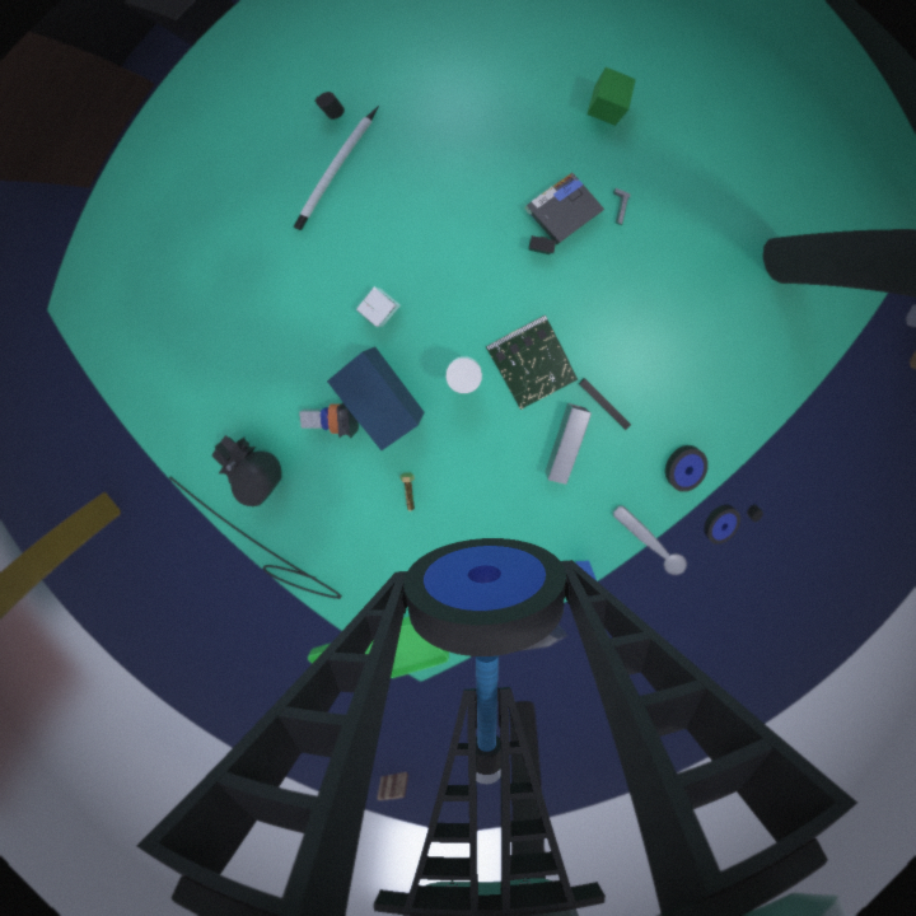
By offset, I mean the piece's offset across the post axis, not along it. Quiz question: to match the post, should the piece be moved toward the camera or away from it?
Away from it
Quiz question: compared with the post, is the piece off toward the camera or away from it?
Toward it
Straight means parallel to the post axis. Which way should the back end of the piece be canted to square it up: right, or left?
It should be canted right.
